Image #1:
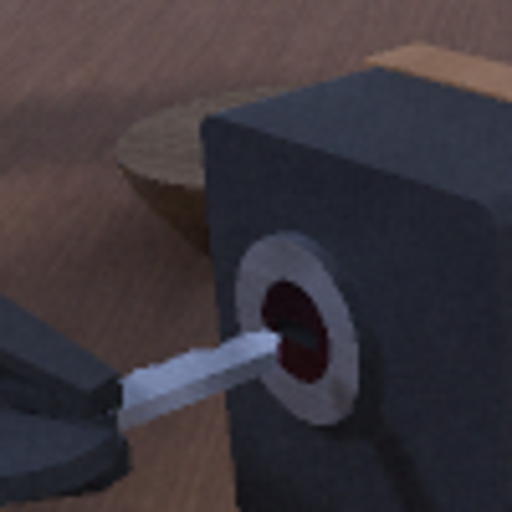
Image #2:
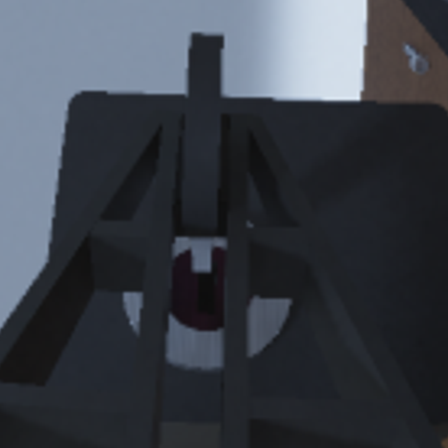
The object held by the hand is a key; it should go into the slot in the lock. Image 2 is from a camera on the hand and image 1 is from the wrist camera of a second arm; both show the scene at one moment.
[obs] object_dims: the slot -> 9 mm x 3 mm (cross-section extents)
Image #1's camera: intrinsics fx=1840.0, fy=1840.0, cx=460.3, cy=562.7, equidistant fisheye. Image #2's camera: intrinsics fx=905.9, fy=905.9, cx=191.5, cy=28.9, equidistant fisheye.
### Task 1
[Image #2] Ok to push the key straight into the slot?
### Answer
No. Move the key 0.9 mm right and 2.3 mm to the near side. Then push it straight in.
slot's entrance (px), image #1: (295, 331)
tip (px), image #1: (274, 342)
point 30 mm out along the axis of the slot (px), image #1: (111, 405)
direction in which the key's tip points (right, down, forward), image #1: [0.73, -0.37, 0.57]
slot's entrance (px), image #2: (207, 287)
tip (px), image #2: (202, 261)
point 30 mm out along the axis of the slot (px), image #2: (210, 207)
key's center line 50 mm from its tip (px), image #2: (204, 85)
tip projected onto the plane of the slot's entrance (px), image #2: (202, 274)
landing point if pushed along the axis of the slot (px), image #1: (305, 330)
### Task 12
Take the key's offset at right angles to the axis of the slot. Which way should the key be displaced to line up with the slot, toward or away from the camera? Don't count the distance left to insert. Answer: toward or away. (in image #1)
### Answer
away
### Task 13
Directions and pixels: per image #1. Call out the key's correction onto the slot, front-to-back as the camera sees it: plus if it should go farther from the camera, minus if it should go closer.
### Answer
+2.4 mm
